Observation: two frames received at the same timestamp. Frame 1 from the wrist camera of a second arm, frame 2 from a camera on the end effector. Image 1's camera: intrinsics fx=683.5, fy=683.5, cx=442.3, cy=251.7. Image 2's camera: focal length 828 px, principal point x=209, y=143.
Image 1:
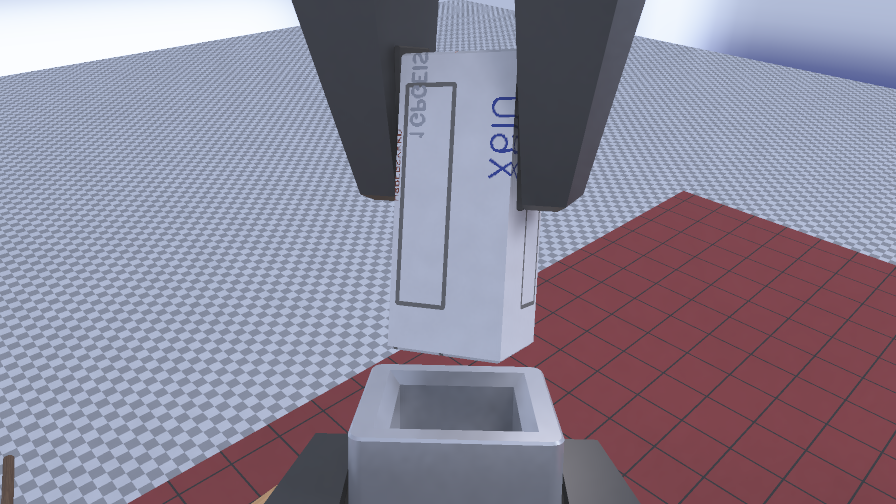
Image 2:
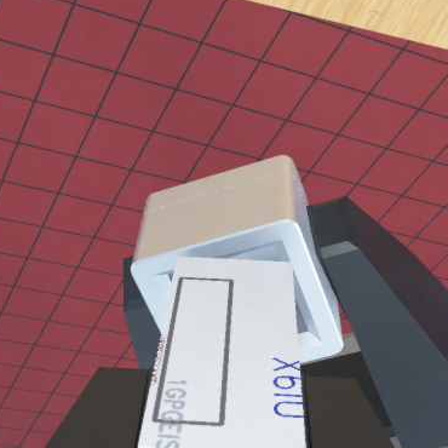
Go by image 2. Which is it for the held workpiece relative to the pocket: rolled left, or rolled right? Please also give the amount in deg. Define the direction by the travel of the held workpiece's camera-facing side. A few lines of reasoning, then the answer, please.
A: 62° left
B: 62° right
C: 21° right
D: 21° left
Across its tip, its midline runs from x=179, y=305 to x=285, y=310
Matched to the pocket, that would run from x=182, y=322 to x=283, y=293
So it's rolled about 21° right
So: C
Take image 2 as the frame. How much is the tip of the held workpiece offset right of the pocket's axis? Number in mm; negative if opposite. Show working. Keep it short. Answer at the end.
Tip at x=232, y=308, pocket at x=238, y=310
Gap along the axis ≈ 6.9 mm
Pushed straight in, it lands at x=233, y=283
Its miss has a component of 6.3 px left
Scale that way ≈ 5.54 px/mm
Offset = 6.3 / 5.54 = 1.1 mm
So: -1.1
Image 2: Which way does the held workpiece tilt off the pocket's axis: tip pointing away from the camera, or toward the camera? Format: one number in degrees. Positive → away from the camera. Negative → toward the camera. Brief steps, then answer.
If it were straight, the held workpiece would be seen about 38° from end-on
It's seen about 31° from end-on
Its rear end leans 38 - 31 = 7° toward the camera, so its tip points away from the camera
So: 7
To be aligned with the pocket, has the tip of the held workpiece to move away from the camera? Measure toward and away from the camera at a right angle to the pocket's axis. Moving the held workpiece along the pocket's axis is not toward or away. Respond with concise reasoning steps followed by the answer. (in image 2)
Image 2: tip at x=232, y=308, pocket at x=238, y=310
Image 1: tip at x=463, y=346, pocket at x=456, y=397
Let g be the gap along the axis, d the offset away from image 2's camera, and s the offset to the right in image 2
s ≈ -1.1 mm
In image 2 it looks -0.3 mm out along the axis: 0.62 g + 0.78 d = -0.3
In image 1 it looks 8.6 mm out along the axis: 0.92 g - 0.36 d - 0.14 s = 8.6
Solving: g = 6.9 mm, d = -5.9 mm
So: Yes
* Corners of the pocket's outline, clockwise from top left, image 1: x=400, y=374, x=514, y=376, x=524, y=425, x=387, y=422
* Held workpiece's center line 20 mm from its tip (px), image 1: x=469, y=229
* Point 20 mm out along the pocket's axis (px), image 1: x=458, y=278
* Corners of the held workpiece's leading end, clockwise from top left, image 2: x=180, y=257, x=288, y=263, x=283, y=356, x=178, y=350
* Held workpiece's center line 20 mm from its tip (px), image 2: x=228, y=378
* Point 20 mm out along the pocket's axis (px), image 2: x=236, y=389
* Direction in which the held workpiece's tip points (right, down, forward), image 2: [0.06, -0.34, 0.94]
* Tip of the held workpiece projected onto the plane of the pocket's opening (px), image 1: x=462, y=384
